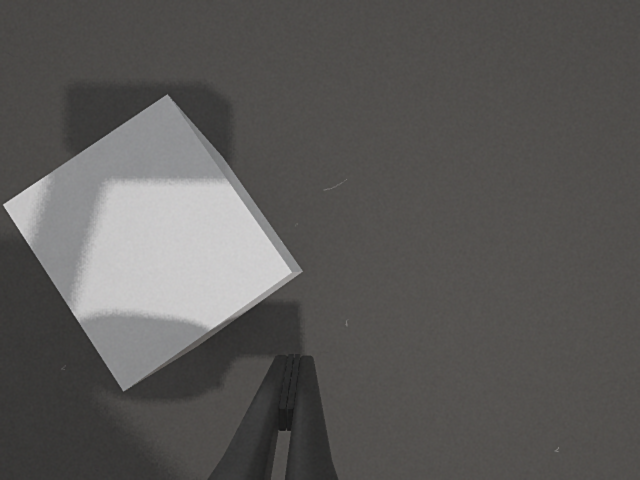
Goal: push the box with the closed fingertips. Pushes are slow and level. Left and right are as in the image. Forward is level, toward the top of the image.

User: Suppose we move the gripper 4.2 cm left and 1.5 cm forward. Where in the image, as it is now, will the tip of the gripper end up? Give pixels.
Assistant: (185, 322)

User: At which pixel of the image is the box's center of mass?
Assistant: (185, 245)

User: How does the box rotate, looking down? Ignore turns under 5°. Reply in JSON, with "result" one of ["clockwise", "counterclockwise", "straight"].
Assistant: {"result": "clockwise"}

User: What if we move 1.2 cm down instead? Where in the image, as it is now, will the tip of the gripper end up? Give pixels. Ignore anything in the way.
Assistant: (296, 357)

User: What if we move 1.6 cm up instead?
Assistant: (291, 374)

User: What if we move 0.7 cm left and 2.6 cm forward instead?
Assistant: (278, 294)

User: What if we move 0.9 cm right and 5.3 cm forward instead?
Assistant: (316, 225)
